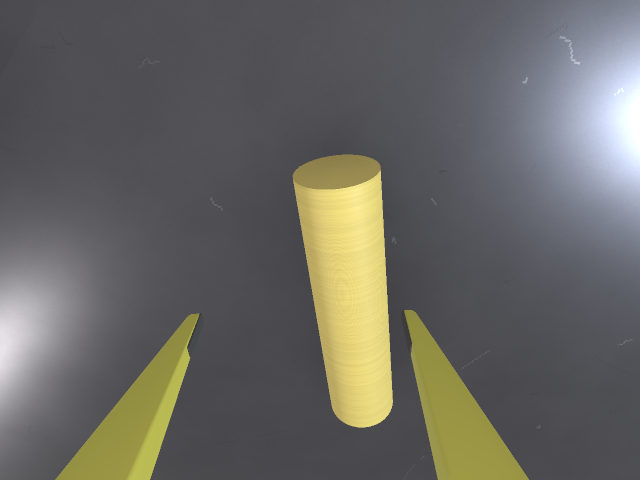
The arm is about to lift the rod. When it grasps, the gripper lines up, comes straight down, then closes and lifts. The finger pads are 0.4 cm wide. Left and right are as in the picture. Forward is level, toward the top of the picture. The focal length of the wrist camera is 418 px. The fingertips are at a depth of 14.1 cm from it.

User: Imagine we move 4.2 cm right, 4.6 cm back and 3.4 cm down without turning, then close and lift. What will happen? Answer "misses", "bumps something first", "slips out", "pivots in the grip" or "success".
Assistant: slips out

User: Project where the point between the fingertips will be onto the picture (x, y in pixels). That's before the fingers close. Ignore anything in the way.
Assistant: (398, 342)

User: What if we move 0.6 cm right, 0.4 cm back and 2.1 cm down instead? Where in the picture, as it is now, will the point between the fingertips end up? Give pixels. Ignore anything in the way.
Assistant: (319, 287)

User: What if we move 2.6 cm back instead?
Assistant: (303, 369)

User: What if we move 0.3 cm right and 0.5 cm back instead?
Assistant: (309, 327)

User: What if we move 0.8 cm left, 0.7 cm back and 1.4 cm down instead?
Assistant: (281, 305)
